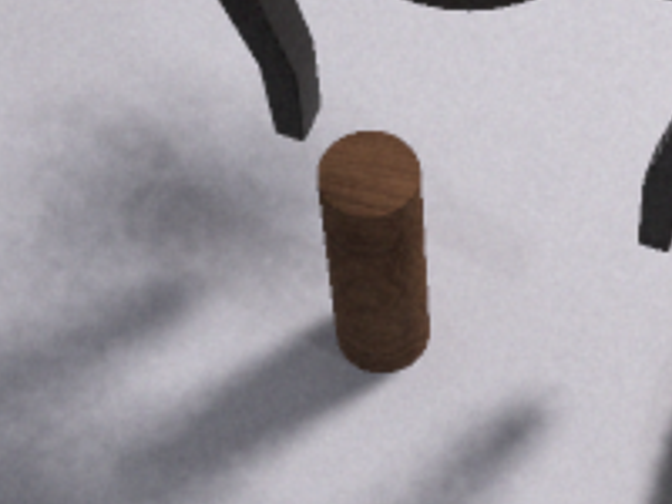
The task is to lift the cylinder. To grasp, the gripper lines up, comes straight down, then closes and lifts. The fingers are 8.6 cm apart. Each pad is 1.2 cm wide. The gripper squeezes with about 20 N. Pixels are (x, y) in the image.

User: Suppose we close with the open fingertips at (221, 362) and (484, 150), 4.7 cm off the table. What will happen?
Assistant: It's held firmly, and lifts cleanly.
